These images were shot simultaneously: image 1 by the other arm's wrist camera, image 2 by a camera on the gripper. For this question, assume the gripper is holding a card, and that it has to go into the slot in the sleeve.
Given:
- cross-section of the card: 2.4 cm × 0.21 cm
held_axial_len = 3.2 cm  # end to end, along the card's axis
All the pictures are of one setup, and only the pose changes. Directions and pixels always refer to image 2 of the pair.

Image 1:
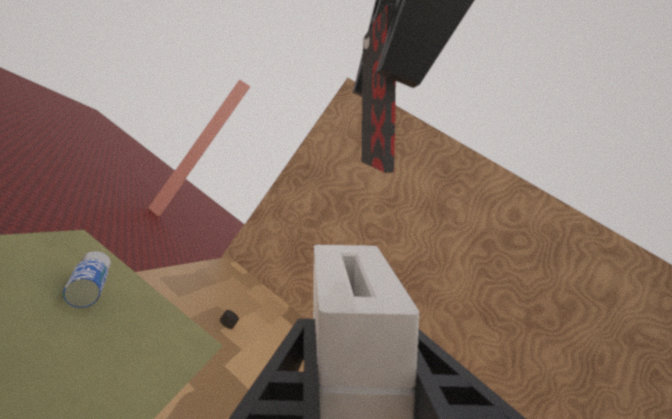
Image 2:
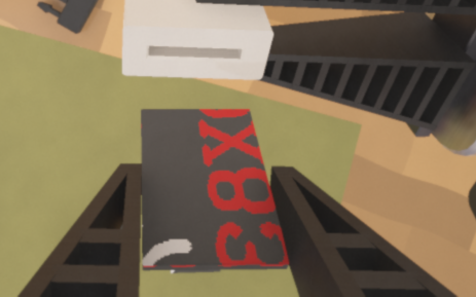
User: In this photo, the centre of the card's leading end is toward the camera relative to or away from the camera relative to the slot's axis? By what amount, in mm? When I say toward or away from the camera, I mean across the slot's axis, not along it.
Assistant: Toward, 4.9 mm
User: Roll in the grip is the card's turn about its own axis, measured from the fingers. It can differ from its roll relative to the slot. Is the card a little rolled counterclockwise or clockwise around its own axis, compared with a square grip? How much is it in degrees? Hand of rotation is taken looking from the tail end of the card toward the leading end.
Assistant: 0 deg
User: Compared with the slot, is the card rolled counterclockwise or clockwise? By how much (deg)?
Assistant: Counterclockwise, 2 deg
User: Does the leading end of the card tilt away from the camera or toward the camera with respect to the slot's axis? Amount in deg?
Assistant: Toward, 1 deg
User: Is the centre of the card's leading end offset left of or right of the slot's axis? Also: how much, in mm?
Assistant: Left, 1.9 mm
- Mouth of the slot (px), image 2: (195, 54)
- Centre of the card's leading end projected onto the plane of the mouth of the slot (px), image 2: (186, 41)

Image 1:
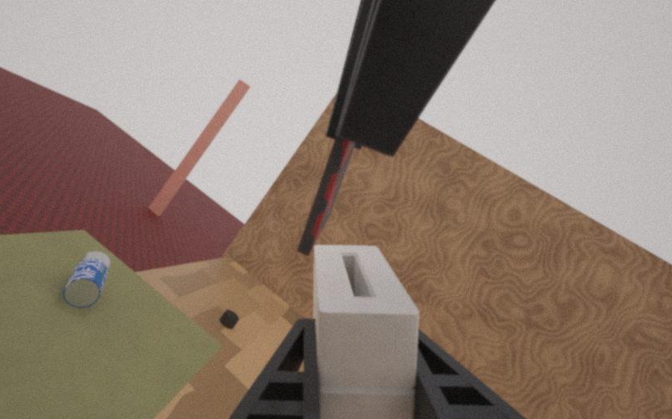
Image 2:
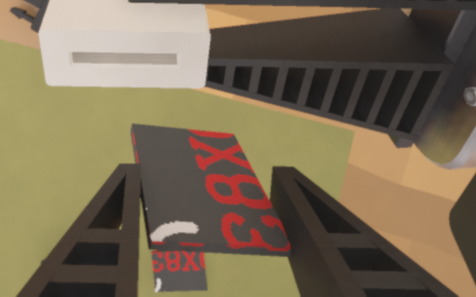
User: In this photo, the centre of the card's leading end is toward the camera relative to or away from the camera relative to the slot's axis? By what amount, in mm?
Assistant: Away, 9.8 mm
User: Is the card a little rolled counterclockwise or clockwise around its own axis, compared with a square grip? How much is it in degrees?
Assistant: Clockwise, 10 deg
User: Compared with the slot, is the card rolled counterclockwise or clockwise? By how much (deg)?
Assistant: Clockwise, 11 deg
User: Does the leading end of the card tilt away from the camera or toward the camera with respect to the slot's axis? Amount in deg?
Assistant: Away, 17 deg
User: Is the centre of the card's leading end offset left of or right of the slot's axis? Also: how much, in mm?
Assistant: Right, 13.4 mm
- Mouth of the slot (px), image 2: (124, 60)
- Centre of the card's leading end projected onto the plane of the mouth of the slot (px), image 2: (179, 89)

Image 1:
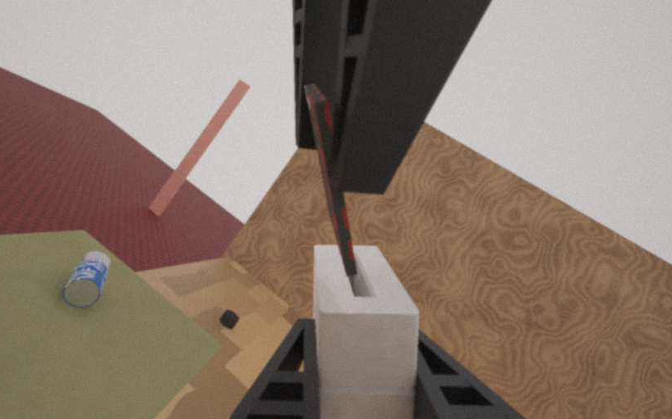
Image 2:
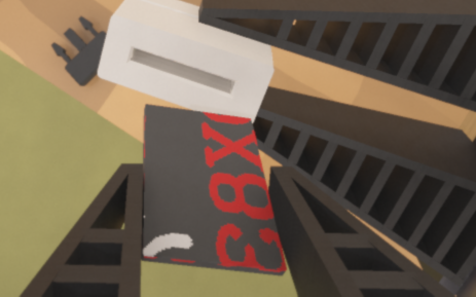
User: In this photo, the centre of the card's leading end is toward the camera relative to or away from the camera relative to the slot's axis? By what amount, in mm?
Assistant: Away, 4.3 mm
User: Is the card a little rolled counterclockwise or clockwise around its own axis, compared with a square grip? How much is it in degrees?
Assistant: Clockwise, 10 deg
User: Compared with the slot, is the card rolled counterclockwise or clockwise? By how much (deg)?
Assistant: Counterclockwise, 2 deg
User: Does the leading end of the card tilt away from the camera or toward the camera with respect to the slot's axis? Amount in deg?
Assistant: Toward, 13 deg
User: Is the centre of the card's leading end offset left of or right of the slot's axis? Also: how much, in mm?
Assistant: Right, 5.7 mm
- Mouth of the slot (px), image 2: (181, 72)
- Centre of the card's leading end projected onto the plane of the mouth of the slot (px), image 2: (201, 93)

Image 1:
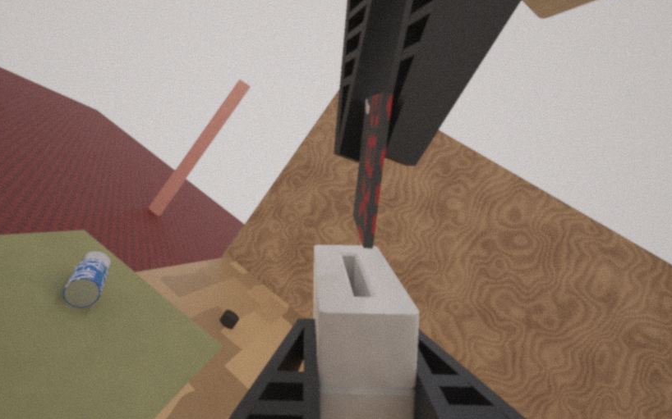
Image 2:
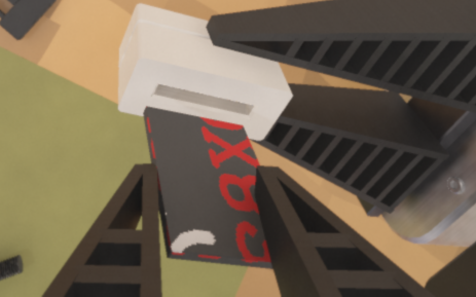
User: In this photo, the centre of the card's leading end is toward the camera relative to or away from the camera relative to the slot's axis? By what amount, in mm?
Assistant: Toward, 4.2 mm
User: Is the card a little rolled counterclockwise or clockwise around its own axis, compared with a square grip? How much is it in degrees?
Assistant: Clockwise, 20 deg
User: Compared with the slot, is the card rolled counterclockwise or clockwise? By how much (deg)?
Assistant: Clockwise, 2 deg
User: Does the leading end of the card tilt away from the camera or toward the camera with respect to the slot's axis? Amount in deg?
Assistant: Away, 2 deg
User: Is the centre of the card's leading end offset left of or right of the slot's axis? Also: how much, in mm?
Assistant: Left, 3.2 mm
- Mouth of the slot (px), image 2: (205, 102)
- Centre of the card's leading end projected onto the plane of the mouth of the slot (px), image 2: (189, 92)

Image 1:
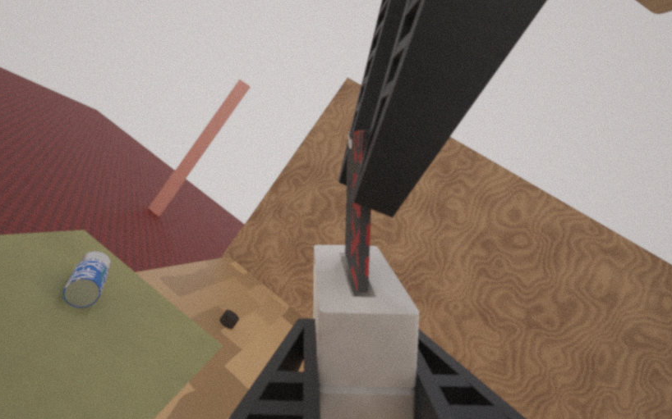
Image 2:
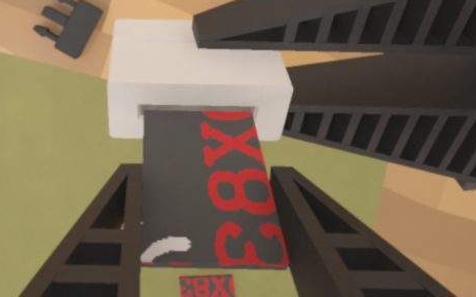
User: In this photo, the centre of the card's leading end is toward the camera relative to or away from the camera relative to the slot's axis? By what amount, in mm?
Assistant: 0.0 mm
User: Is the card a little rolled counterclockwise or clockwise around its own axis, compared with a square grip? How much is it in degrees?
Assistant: 0 deg
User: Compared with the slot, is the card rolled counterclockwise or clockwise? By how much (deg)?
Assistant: 0 deg
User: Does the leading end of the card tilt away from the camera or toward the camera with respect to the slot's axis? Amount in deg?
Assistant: 0 deg
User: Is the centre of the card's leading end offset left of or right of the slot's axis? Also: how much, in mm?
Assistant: 0.0 mm
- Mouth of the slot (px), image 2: (197, 113)
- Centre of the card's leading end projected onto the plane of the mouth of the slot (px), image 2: (197, 113)
